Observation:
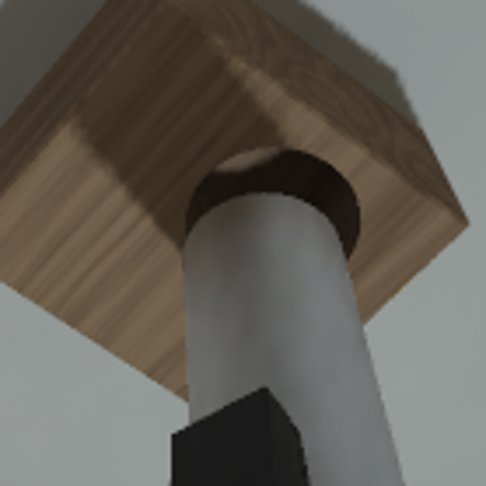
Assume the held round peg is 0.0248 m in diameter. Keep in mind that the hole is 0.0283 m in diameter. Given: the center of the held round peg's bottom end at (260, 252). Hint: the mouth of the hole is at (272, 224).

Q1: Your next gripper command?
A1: Swing the held round peg's rear end 3 degrees toward the viewer, pivoting on its leading end. Shift the held round peg 2.6 mm to the right. Then guide it straight in.
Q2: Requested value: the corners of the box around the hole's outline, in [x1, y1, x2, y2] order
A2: [184, 147, 360, 297]
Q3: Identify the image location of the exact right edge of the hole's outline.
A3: (360, 210)
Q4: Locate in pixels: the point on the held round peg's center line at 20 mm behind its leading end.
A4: (274, 340)
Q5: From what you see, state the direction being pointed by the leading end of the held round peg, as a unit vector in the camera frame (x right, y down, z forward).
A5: [0.03, -0.40, 0.92]
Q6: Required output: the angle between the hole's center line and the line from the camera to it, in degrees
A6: 33
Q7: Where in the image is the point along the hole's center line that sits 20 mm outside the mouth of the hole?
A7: (287, 302)
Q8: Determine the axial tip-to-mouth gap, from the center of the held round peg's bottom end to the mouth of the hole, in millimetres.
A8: 5.3
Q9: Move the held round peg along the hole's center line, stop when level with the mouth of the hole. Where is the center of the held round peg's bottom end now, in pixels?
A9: (257, 233)
